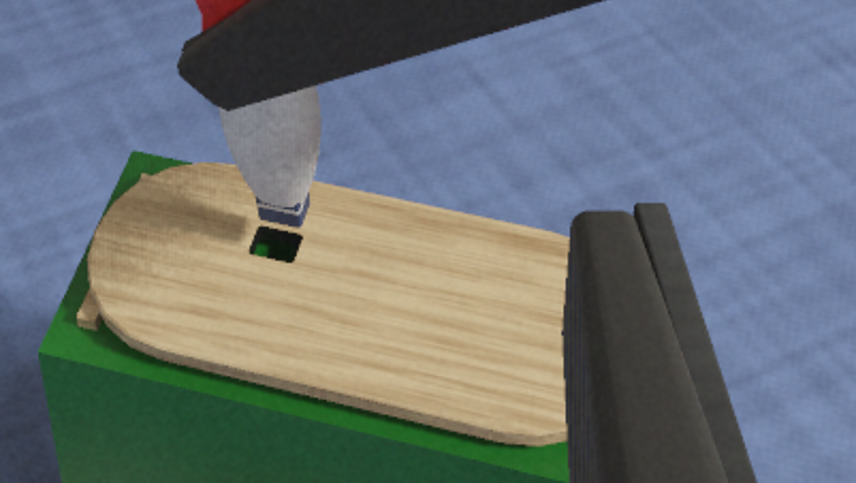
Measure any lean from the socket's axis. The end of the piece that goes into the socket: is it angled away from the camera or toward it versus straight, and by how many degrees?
Away from the camera, 2°

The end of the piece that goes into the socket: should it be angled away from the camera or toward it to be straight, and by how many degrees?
Toward the camera, 2°

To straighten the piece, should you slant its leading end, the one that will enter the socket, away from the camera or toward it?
toward

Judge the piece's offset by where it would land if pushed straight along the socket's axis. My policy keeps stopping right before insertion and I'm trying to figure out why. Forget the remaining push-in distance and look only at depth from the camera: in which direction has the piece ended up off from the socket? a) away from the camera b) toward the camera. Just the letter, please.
b

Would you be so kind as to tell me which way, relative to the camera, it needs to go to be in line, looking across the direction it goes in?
Away from the camera

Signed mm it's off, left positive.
-1.9 mm
